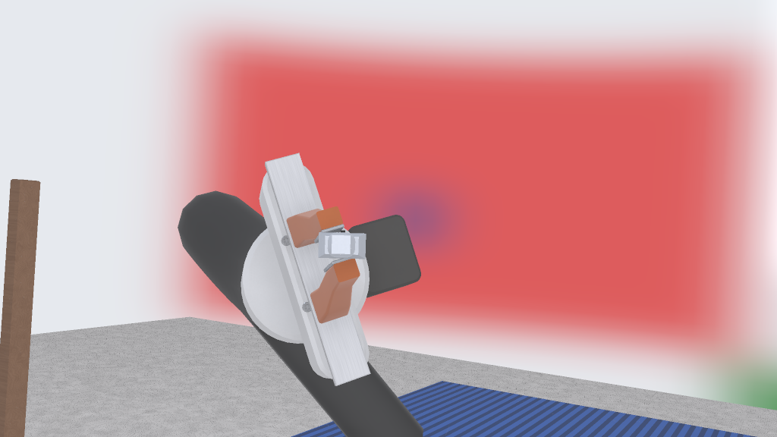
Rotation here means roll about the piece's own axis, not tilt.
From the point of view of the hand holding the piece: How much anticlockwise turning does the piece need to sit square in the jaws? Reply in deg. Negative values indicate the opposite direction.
-20
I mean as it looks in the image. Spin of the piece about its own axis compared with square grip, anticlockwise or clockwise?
clockwise
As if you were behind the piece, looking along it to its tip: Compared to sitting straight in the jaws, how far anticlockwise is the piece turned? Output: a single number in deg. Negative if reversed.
+20
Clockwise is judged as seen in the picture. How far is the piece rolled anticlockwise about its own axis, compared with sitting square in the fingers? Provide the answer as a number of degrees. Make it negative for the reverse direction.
-20
